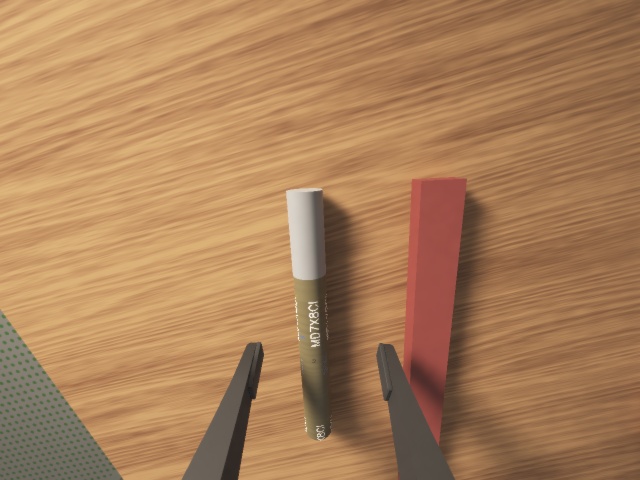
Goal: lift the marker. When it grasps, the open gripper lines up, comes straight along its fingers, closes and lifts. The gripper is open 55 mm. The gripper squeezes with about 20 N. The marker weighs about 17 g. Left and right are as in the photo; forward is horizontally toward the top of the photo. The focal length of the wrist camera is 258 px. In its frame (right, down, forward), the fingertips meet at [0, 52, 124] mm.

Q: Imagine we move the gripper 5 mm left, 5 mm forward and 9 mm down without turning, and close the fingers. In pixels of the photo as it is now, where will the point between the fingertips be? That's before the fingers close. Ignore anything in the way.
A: [309, 328]

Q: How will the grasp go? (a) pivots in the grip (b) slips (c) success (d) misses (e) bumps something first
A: c

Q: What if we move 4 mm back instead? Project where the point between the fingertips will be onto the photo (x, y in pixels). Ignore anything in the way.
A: [320, 355]

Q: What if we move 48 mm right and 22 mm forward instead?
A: [425, 307]
